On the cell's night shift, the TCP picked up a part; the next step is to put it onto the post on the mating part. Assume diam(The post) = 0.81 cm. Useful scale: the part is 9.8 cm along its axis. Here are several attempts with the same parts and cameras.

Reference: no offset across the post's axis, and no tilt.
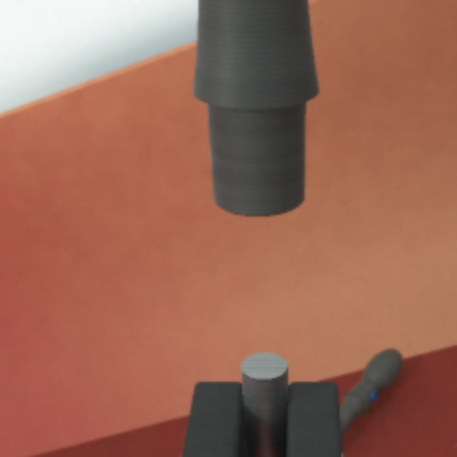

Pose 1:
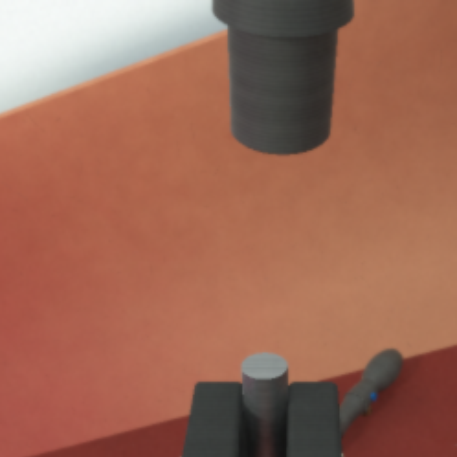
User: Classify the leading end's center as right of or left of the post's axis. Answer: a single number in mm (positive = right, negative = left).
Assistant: 3.1
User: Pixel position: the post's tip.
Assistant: (264, 365)

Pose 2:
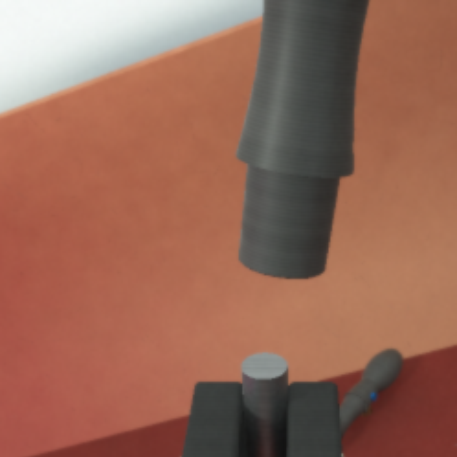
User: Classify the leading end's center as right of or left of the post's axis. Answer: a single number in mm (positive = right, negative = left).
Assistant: 3.1
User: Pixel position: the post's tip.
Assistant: (264, 365)

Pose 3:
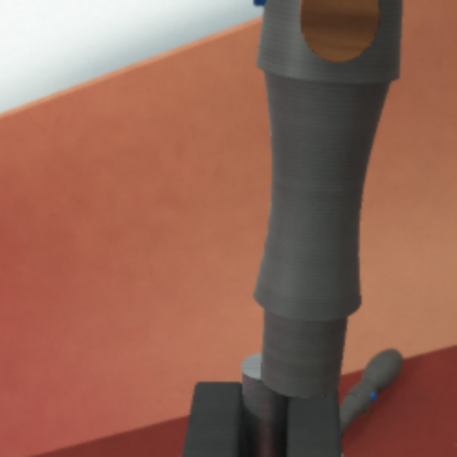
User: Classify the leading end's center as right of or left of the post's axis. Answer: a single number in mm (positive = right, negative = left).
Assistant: 6.0
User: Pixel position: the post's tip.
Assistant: (264, 365)

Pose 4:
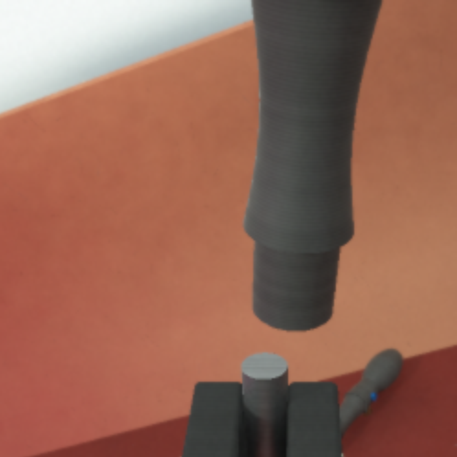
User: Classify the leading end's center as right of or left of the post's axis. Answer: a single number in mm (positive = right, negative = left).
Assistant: 4.9
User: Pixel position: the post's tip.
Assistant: (264, 365)

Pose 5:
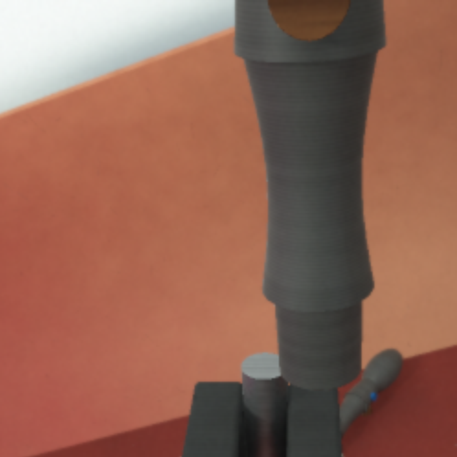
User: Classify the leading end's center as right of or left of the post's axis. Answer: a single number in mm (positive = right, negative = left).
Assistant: 9.4
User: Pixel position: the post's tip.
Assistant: (264, 365)

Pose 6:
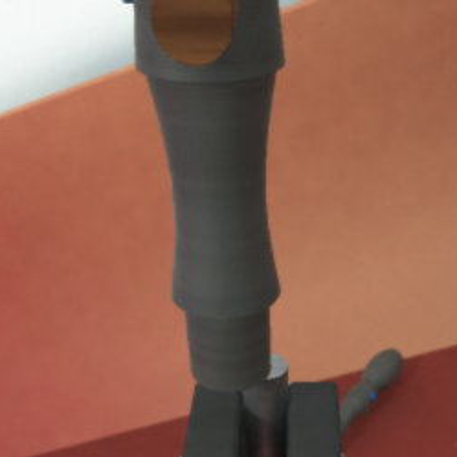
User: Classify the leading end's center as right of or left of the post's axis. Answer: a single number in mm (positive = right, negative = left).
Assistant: -5.6
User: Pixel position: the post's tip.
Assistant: (264, 365)

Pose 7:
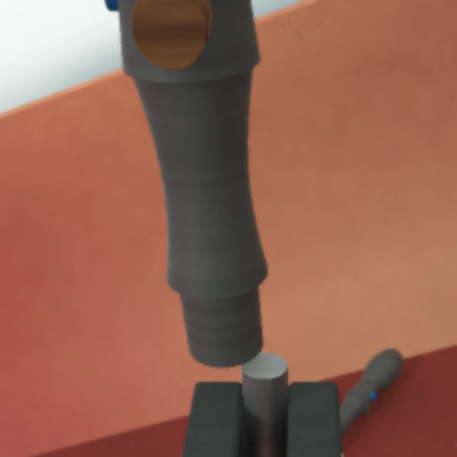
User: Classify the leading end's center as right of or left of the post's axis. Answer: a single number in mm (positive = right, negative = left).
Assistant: -6.5
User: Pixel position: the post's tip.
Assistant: (264, 365)
